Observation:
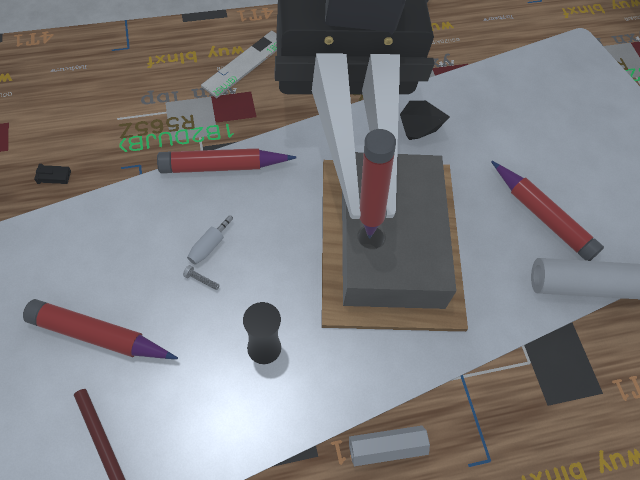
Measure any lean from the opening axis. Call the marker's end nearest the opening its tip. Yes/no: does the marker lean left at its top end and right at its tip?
yes
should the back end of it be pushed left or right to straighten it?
right
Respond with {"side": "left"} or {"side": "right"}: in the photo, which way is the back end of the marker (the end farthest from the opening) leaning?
{"side": "left"}
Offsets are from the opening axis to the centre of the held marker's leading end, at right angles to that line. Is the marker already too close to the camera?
Yes
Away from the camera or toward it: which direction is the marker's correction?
Away from the camera.
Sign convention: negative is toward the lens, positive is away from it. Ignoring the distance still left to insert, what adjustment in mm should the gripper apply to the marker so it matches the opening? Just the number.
2.8
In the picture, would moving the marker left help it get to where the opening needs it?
No
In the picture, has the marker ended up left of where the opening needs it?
Yes
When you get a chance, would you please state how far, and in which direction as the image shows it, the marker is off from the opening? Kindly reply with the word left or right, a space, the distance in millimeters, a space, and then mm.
left 1.0 mm
